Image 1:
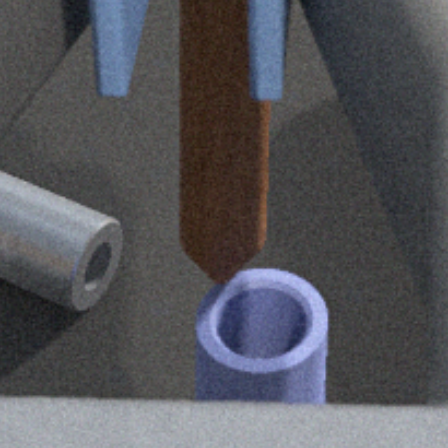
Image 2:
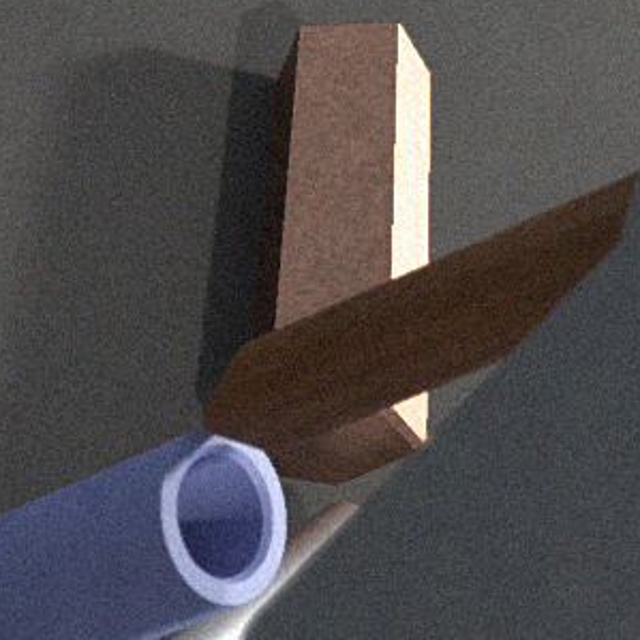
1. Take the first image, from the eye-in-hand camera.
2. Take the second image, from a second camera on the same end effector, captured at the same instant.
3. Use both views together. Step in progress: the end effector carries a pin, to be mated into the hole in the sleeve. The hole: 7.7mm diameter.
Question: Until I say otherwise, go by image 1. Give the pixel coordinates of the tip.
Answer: (221, 275)
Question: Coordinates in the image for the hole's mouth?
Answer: (261, 318)
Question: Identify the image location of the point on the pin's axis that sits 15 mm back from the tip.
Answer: (224, 135)
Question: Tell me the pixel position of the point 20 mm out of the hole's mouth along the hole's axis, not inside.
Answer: (266, 124)
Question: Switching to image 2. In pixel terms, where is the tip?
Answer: (213, 419)
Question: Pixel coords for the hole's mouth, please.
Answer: (226, 512)
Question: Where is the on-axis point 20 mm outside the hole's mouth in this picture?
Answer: (490, 400)
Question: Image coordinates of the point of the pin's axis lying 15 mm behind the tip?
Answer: (405, 336)
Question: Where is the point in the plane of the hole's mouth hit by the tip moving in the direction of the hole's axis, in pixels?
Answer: (211, 420)
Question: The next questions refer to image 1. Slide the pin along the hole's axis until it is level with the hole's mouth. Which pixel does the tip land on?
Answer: (221, 276)
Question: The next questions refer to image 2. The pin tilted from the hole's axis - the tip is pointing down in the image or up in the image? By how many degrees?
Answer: 0°
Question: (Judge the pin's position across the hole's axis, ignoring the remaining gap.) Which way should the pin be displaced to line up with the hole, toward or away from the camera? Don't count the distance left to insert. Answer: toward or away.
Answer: toward
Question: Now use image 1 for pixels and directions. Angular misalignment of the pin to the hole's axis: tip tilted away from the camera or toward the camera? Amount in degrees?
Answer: 0°
